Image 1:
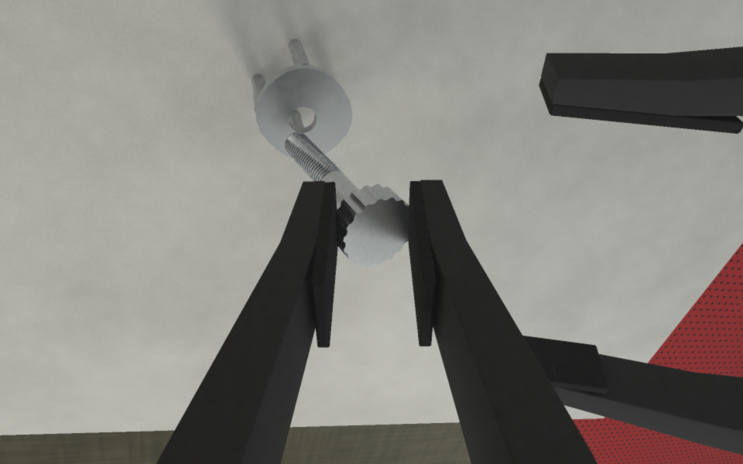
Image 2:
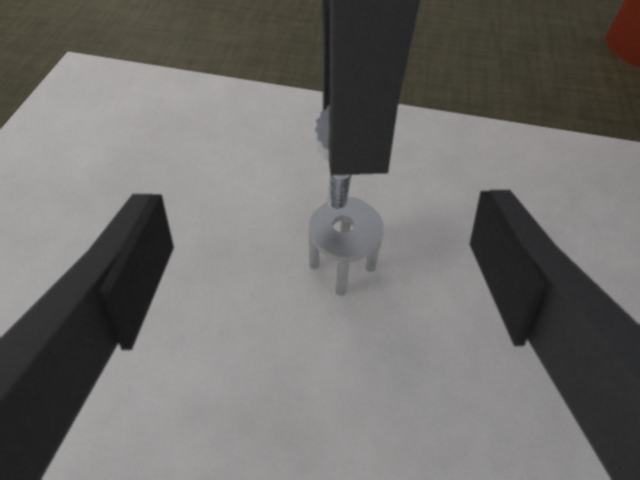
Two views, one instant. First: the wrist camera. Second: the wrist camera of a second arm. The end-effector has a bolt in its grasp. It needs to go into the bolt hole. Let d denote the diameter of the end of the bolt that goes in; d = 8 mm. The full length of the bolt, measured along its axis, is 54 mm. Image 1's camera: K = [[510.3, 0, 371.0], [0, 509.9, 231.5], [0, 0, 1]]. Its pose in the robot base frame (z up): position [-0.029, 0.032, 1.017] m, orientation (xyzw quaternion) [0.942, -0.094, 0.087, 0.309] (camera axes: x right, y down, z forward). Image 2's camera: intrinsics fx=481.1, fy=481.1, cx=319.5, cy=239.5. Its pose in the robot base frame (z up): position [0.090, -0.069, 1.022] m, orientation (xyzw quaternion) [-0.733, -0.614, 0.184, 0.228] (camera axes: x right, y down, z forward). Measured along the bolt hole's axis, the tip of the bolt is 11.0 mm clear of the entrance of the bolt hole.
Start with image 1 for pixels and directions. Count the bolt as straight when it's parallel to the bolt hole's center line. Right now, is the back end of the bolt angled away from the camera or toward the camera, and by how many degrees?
Away from the camera, 3 degrees
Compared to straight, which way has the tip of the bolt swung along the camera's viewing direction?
Toward the camera
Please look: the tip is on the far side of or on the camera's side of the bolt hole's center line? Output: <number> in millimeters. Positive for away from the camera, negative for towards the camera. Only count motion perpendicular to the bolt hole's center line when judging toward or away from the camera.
2.2
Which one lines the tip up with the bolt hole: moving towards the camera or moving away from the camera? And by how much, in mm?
2.2 mm towards
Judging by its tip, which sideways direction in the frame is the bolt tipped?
Left
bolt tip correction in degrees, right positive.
15
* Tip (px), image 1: [296, 143]
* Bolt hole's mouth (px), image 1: [302, 120]
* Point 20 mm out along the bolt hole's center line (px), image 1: [310, 146]
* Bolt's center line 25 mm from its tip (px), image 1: [328, 178]
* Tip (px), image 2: [337, 201]
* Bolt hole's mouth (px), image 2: [343, 223]
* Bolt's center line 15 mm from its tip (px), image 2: [339, 185]
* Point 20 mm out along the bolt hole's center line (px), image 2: [345, 193]
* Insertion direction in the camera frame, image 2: [-0.01, 0.56, 0.83]
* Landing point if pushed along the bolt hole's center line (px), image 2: [336, 217]
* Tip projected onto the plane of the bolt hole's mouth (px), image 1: [292, 129]
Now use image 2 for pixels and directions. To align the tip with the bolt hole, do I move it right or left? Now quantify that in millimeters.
3.3 mm right
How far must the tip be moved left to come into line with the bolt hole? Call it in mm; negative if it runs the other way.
-3.3
